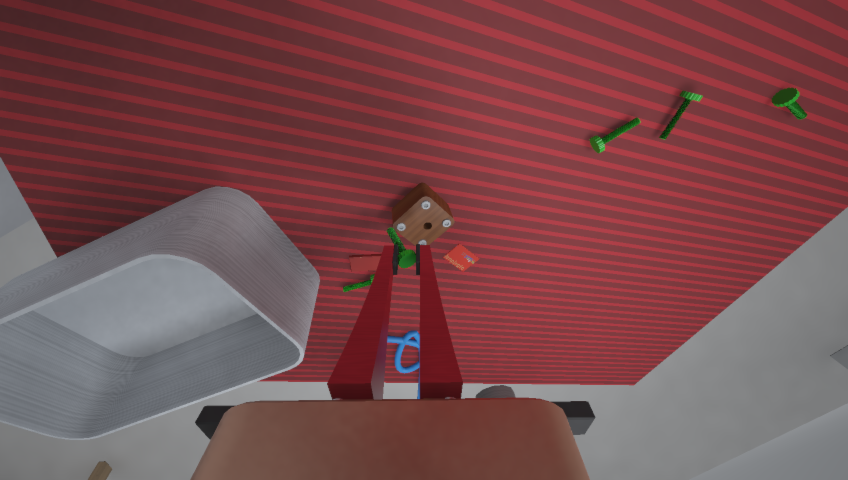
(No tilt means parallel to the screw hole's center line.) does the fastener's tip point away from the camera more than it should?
no
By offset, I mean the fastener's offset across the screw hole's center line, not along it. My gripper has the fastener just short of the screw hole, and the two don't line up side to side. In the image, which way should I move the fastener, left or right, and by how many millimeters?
Right, 25.6 mm
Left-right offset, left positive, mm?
25.6 mm
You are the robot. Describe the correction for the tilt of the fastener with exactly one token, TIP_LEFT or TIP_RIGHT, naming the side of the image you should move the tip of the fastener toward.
TIP_RIGHT
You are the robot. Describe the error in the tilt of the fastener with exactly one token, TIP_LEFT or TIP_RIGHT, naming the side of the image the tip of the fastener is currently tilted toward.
TIP_LEFT
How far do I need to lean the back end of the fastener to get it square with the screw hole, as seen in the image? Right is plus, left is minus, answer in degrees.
-17°
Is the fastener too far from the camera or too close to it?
Too close to the camera, by 10.7 mm.
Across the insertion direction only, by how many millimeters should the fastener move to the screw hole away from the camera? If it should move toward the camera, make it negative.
+10.7 mm
